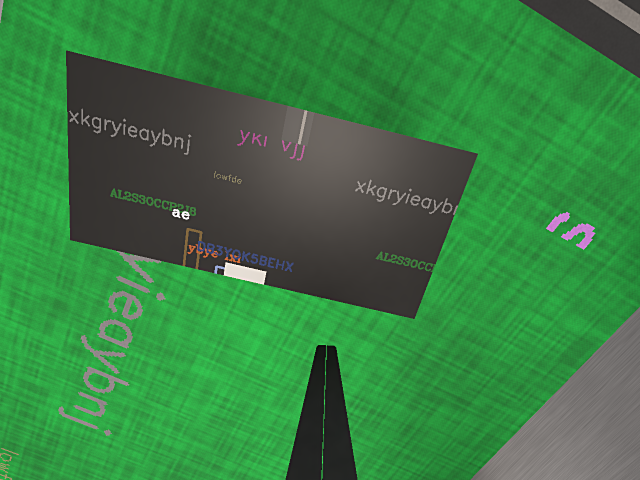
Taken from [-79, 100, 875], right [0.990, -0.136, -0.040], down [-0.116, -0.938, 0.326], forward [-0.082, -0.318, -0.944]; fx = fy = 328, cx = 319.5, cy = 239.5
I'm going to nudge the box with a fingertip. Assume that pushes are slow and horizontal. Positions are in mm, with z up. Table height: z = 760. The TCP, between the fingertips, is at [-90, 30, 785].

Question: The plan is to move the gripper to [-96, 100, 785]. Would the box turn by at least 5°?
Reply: Yes.

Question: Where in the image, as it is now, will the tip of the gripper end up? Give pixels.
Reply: [269, 134]

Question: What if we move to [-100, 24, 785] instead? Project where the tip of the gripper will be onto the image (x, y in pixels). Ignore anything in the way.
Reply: [300, 369]

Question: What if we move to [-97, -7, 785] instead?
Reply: [322, 436]

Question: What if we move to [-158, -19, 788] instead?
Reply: [169, 476]

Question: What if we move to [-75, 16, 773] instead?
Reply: [370, 358]
